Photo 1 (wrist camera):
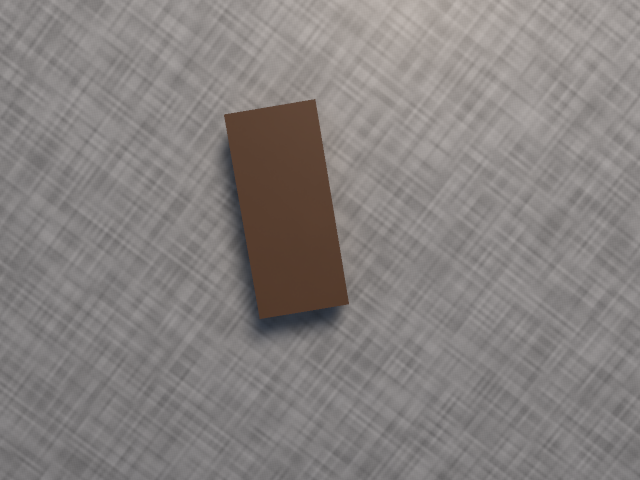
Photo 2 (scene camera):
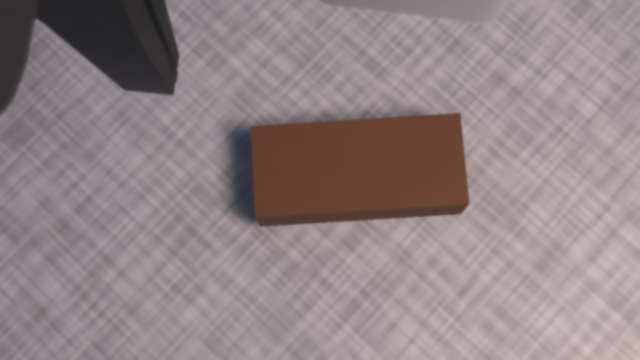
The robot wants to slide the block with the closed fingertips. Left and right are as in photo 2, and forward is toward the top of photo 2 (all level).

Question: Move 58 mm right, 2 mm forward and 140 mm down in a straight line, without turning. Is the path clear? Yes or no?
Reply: No
